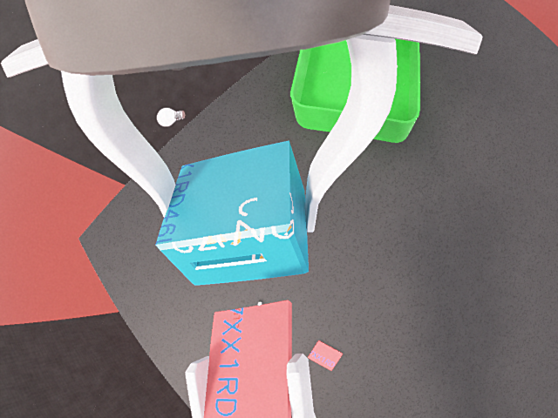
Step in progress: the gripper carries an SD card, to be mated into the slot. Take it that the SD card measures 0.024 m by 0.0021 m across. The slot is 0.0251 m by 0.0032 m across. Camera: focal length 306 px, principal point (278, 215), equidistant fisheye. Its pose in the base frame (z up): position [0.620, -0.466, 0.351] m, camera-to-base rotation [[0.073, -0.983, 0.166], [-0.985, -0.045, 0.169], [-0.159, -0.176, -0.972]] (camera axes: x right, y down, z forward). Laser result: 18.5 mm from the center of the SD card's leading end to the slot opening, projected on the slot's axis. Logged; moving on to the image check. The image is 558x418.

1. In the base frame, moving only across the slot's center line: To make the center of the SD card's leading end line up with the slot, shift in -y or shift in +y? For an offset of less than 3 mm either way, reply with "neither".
+y

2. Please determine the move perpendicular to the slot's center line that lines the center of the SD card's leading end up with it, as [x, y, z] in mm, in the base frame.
[-3.3, 10.1, -3.1]

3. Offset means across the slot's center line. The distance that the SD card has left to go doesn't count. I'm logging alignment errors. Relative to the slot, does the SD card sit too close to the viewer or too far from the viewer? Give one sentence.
It sits too close to the viewer.

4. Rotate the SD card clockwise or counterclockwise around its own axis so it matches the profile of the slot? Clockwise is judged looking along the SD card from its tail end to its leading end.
clockwise

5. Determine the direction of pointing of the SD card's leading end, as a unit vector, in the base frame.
[0.85, 0.13, -0.50]

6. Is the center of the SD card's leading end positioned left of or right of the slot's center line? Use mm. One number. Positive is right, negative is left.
8.7

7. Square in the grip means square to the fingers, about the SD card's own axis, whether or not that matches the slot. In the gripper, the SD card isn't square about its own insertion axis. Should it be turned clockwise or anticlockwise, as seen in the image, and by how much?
clockwise, 10.4°

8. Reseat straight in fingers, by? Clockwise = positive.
+10.4°

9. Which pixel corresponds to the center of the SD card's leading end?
(251, 307)

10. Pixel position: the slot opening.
(226, 262)

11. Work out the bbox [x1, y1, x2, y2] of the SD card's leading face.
[214, 299, 291, 314]

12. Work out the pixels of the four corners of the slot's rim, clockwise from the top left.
(191, 263), (261, 254), (264, 260), (196, 268)

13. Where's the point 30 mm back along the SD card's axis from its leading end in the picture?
(244, 414)

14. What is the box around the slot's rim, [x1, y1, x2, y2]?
[191, 254, 264, 268]

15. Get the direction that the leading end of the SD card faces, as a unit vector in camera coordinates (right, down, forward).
[0.02, -0.76, 0.65]

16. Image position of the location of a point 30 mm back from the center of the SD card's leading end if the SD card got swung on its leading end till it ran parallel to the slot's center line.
(244, 414)

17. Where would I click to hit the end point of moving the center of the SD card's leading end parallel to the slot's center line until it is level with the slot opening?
(254, 254)

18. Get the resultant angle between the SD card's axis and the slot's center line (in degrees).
0.0 degrees
